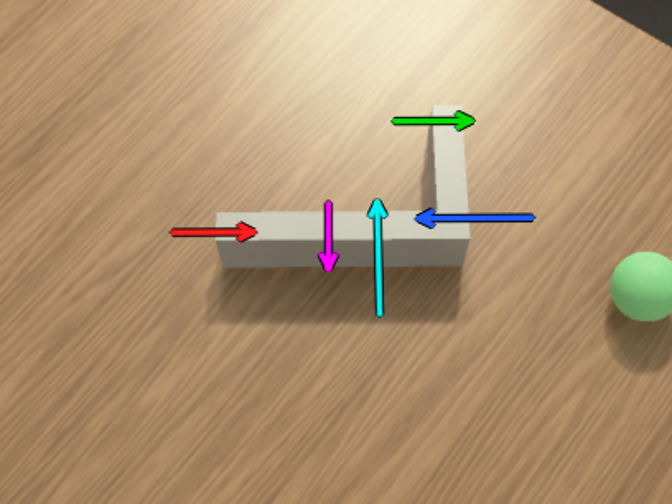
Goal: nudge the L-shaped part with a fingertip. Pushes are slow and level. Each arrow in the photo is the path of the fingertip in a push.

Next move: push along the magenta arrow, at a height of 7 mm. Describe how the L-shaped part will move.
It slides, and turns counterclockwise by about 20° (seen from above).
